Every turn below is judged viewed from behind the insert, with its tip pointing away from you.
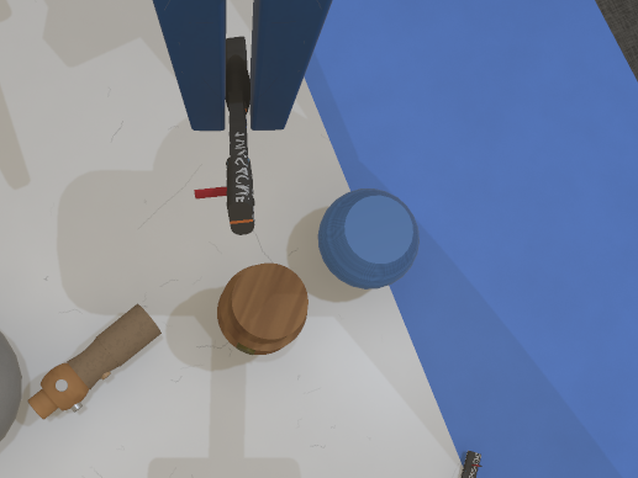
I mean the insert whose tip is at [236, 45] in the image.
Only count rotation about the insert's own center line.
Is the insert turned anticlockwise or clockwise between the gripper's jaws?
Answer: anticlockwise
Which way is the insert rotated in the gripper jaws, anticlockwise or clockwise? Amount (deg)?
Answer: 7.7° anticlockwise
